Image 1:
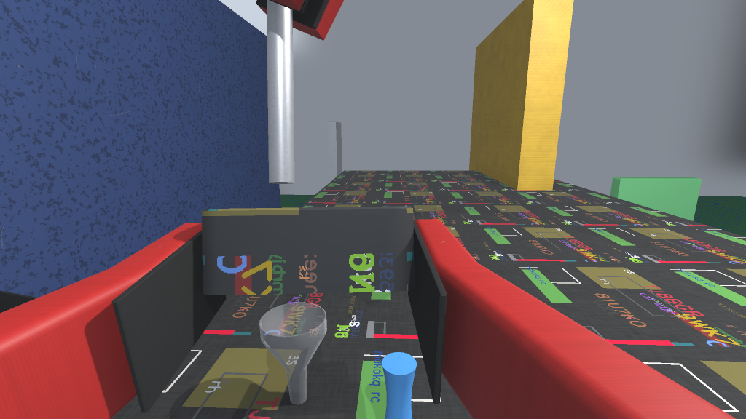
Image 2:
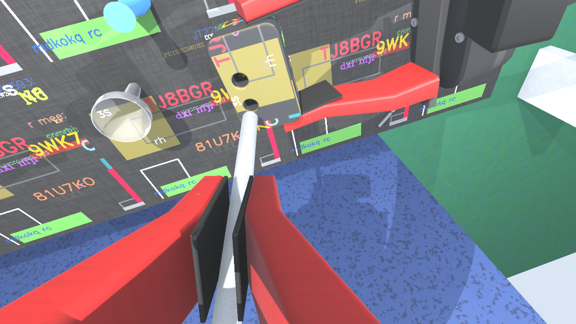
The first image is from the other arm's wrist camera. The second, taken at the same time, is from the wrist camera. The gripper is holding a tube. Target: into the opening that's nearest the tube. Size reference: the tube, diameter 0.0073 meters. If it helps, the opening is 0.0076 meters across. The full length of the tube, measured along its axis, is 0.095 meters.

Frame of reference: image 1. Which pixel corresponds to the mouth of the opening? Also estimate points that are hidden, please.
x=287, y=208

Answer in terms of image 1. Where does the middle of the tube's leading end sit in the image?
x=281, y=182

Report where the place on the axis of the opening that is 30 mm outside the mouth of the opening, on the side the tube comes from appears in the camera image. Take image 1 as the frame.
x=286, y=106

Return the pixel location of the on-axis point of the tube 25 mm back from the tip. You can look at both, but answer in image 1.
x=280, y=97

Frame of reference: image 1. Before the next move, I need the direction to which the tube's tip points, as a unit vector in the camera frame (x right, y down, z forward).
[0.01, 1.00, 0.00]

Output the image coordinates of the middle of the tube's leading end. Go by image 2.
x=250, y=117

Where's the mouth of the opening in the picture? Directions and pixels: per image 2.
x=250, y=106

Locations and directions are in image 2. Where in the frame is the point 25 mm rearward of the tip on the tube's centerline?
x=246, y=153

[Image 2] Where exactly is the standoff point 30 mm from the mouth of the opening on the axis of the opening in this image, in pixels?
x=246, y=146

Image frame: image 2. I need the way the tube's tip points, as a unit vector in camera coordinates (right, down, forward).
[-0.04, -0.70, 0.71]

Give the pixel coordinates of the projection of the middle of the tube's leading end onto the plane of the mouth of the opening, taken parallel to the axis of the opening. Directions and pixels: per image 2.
x=251, y=109

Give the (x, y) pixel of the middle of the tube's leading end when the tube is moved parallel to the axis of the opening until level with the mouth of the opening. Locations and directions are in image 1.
x=282, y=208

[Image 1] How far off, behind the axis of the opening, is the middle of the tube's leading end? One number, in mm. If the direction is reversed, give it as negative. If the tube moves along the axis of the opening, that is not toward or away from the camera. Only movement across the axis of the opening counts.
+0.6

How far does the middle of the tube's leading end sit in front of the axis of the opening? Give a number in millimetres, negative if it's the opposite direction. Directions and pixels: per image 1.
-0.6
